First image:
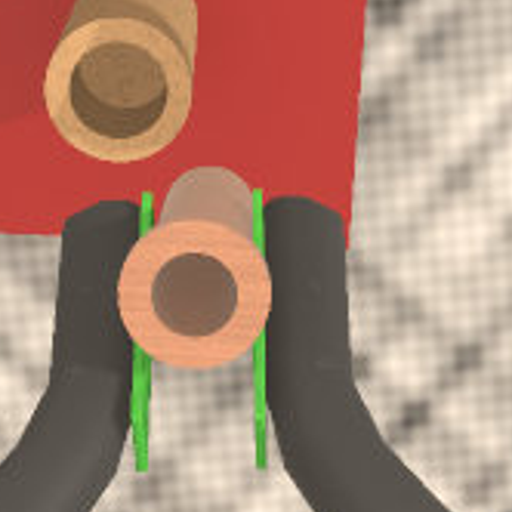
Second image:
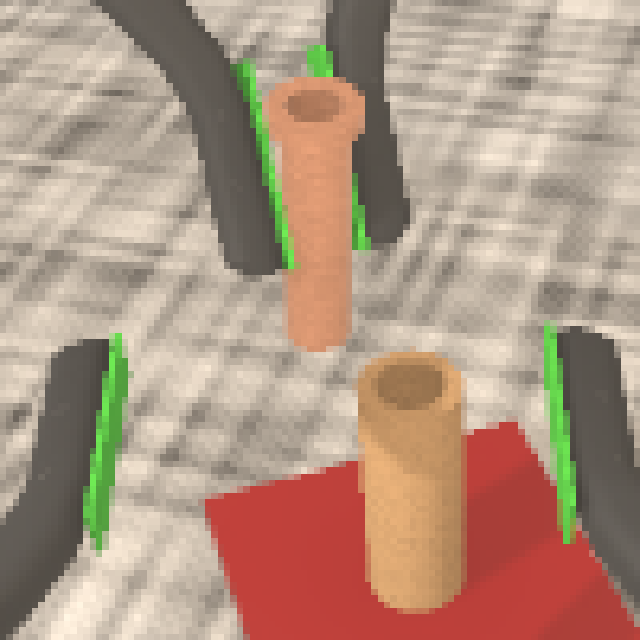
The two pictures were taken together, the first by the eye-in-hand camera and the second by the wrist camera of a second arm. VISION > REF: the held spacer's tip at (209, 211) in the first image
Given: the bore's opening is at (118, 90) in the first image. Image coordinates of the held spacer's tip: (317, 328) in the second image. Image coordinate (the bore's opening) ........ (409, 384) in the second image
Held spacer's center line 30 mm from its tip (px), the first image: (195, 288)
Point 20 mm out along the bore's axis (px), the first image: (104, 147)
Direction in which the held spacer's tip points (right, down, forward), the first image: [0.00, -0.21, 0.98]
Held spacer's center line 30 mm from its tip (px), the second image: (315, 121)
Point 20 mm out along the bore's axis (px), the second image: (404, 246)
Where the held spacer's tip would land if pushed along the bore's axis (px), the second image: (320, 353)
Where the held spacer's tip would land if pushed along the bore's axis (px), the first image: (210, 198)
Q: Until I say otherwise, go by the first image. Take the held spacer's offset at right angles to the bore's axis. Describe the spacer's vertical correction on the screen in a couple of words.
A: Move it up
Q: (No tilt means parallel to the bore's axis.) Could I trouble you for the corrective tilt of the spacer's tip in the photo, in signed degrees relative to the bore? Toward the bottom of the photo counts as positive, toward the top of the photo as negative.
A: -6°
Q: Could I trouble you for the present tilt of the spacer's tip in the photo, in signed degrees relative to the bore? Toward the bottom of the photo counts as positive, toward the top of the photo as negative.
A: +6°
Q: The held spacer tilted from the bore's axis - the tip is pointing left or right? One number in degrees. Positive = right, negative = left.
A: 1
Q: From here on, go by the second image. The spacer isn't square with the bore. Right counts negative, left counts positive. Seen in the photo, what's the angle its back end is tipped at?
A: -3°
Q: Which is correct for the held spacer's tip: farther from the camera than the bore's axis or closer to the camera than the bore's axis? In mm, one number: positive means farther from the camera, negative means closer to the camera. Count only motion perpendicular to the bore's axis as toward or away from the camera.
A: 6.7
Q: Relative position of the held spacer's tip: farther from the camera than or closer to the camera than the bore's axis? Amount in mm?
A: Farther, 6.7 mm
